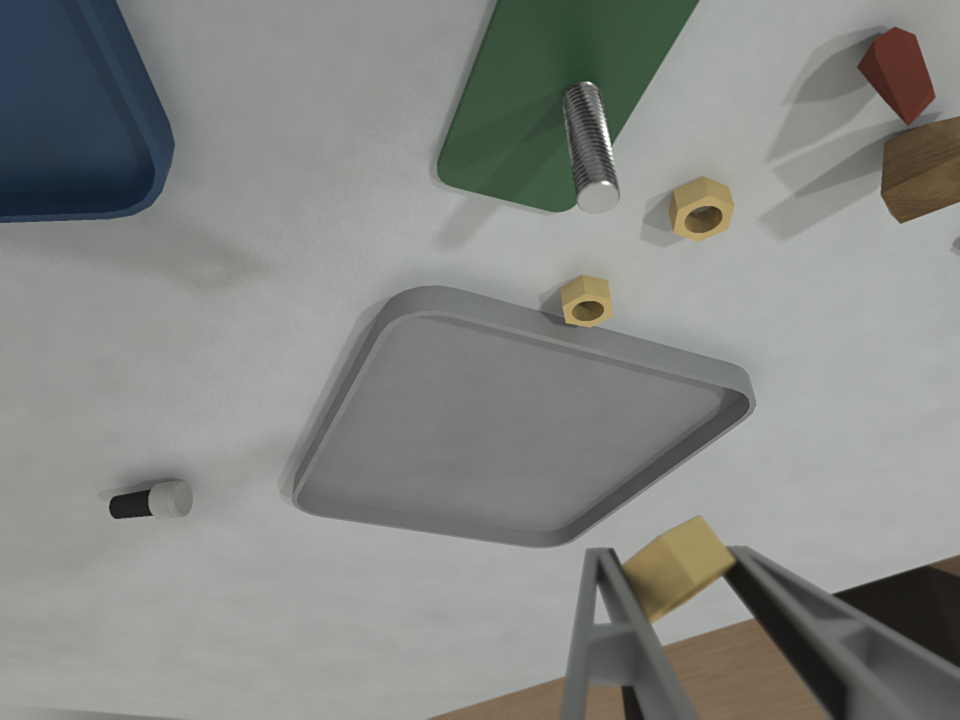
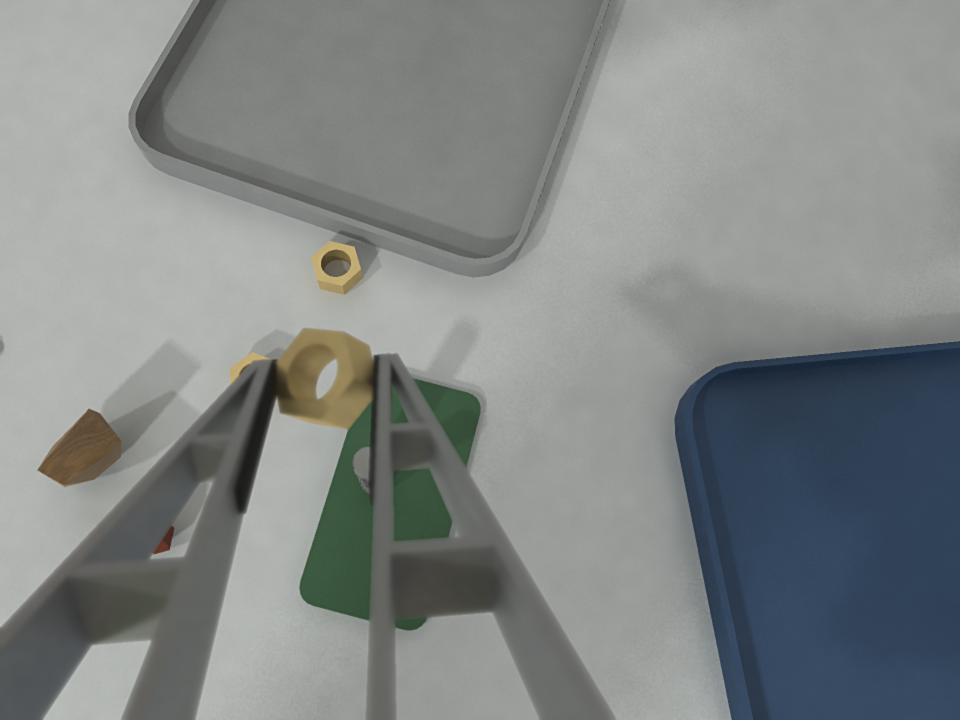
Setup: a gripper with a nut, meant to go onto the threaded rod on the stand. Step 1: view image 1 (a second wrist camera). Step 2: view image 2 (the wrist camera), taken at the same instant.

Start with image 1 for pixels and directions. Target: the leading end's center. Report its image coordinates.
[656, 548]

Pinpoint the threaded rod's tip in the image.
[598, 199]

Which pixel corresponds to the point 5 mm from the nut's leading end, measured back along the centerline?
[675, 575]

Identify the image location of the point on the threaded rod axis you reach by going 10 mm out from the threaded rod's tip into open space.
[603, 231]

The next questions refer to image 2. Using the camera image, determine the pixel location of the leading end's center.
[339, 384]

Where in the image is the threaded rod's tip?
[369, 462]

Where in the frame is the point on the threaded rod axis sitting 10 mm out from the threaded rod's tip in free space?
[366, 455]

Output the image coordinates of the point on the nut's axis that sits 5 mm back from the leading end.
[323, 377]

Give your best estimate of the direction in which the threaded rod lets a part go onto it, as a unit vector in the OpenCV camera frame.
[-0.08, 0.31, 0.95]

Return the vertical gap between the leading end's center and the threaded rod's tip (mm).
81

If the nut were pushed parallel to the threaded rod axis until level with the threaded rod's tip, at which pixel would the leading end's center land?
[368, 461]

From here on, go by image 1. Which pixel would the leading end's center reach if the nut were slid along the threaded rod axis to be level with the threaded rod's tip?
[599, 199]

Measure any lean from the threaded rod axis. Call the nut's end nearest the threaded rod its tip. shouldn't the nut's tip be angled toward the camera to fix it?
no

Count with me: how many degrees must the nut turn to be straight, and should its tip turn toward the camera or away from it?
11 degrees, away from the camera.

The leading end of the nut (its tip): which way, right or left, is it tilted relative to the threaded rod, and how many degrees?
Left, 27°

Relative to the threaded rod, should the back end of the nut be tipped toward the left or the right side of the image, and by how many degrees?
Toward the left side, 27 degrees
